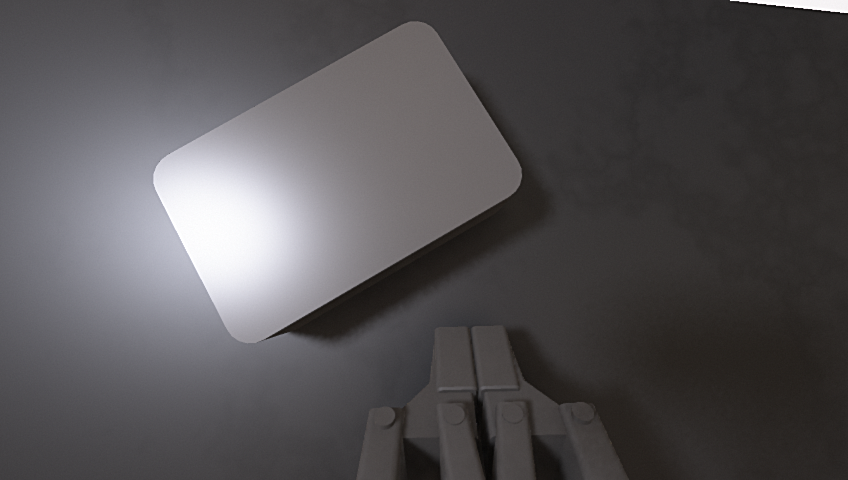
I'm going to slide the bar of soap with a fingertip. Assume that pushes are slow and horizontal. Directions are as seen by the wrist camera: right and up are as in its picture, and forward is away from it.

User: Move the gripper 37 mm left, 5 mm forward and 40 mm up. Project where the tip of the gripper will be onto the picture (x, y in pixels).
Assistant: [345, 216]

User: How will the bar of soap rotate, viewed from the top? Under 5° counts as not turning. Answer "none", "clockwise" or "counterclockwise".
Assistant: clockwise
